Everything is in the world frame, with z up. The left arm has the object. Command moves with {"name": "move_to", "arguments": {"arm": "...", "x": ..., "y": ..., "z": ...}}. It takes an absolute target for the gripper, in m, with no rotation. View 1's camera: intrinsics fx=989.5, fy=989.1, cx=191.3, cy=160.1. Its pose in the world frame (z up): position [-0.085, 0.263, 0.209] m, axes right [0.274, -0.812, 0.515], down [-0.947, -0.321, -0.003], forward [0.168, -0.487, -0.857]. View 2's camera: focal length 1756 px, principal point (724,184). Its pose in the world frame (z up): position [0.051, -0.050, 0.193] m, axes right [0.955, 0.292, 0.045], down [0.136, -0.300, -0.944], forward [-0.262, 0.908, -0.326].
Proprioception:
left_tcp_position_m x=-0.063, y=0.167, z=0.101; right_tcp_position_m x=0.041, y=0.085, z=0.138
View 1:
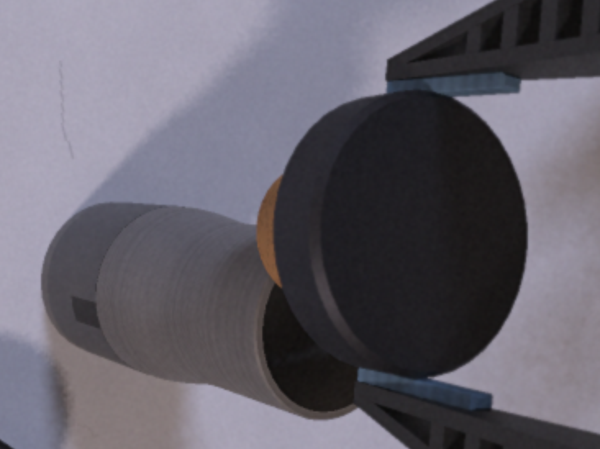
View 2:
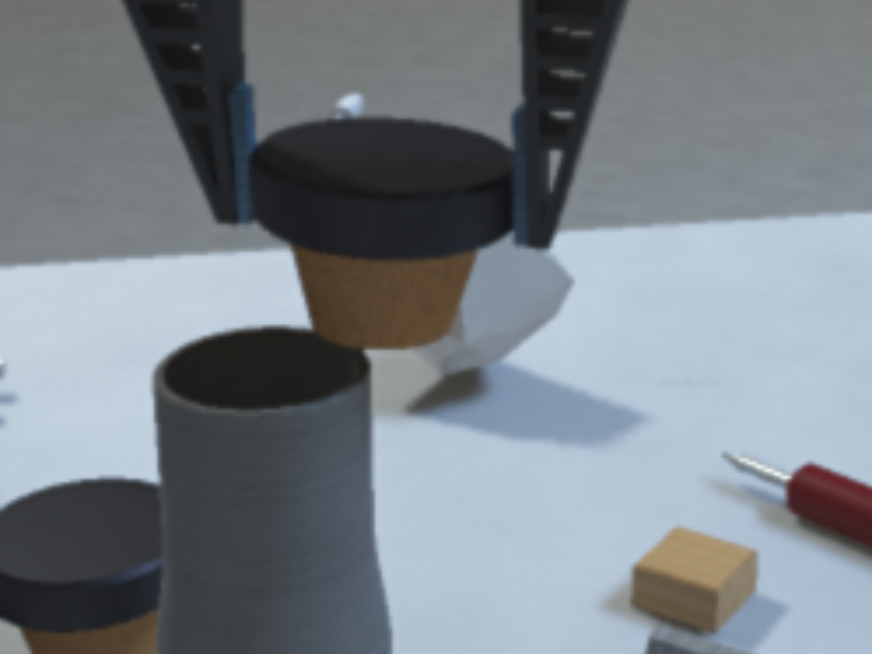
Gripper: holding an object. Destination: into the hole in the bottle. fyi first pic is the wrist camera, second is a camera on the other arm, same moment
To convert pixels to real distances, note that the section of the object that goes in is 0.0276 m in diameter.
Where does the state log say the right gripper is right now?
x=0.041, y=0.085, z=0.138
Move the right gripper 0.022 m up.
{"name": "move_to", "arguments": {"arm": "right", "x": 0.041, "y": 0.085, "z": 0.160}}
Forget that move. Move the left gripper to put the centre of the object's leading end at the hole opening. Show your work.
Now at x=-0.063, y=0.167, z=0.101
Move by x=-0.013, y=-0.012, z=-0.004
x: -0.063 - 0.013 = -0.076
y: 0.167 - 0.012 = 0.155
z: 0.101 - 0.004 = 0.097
Final answer: {"name": "move_to", "arguments": {"arm": "left", "x": -0.076, "y": 0.155, "z": 0.097}}
